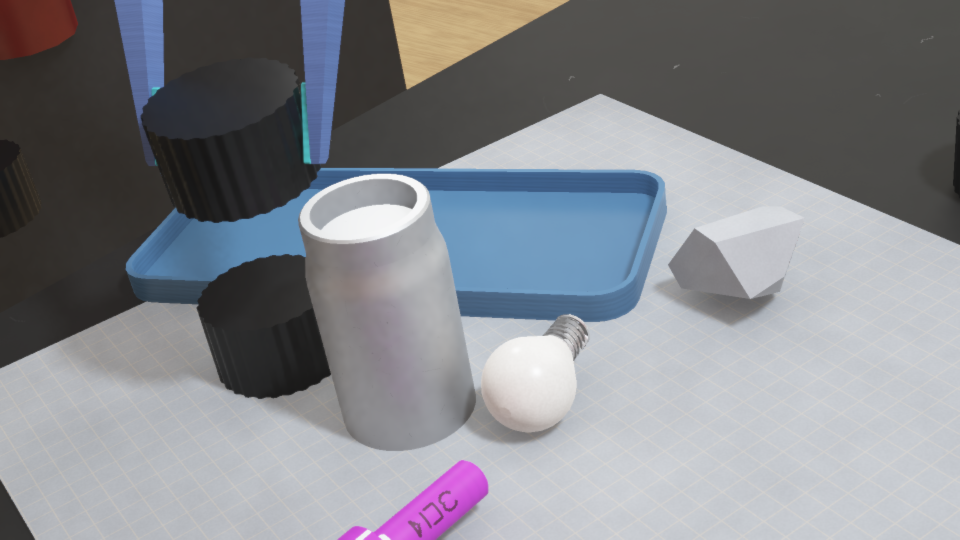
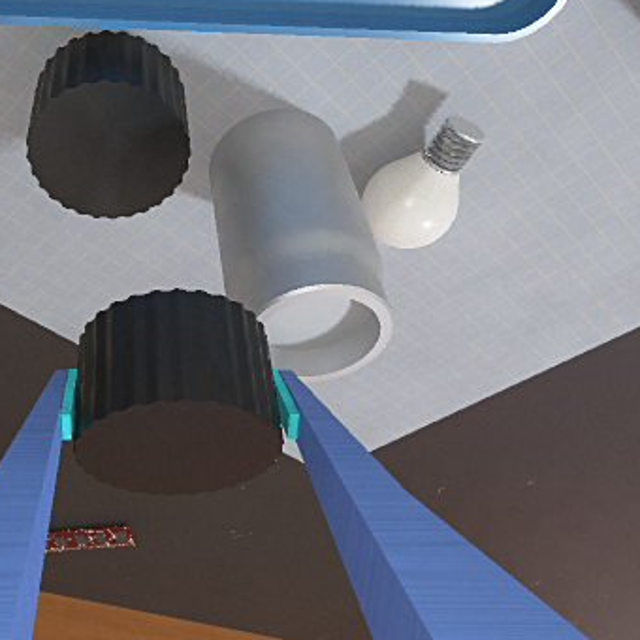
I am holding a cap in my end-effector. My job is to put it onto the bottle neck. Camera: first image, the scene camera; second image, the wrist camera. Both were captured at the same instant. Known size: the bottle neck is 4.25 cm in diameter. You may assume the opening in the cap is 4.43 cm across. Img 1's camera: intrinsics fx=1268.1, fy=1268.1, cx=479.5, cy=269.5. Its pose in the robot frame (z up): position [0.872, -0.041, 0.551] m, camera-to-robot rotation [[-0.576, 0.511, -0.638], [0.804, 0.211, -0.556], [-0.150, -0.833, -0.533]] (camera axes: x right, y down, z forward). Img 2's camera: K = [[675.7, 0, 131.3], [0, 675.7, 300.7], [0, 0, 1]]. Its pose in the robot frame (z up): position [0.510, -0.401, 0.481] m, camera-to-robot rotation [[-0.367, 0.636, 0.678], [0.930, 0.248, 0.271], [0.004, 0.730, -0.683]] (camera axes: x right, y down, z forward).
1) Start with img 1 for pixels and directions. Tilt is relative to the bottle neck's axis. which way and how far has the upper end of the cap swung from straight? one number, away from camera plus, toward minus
-3.8°

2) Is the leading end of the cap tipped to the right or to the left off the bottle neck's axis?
Right

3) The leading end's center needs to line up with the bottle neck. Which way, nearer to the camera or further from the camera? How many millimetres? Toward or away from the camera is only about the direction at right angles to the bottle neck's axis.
Nearer, 23.8 mm
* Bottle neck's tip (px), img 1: (363, 205)
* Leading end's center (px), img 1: (246, 178)
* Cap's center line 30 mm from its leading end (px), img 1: (219, 97)
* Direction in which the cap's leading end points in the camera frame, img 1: [0.17, 0.79, 0.59]
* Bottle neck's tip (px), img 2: (316, 339)
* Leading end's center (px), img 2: (172, 348)
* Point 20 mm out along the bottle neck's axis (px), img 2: (331, 398)
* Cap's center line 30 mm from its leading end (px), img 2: (177, 451)
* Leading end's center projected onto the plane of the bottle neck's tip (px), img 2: (171, 327)
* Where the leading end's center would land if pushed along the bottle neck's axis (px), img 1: (251, 198)
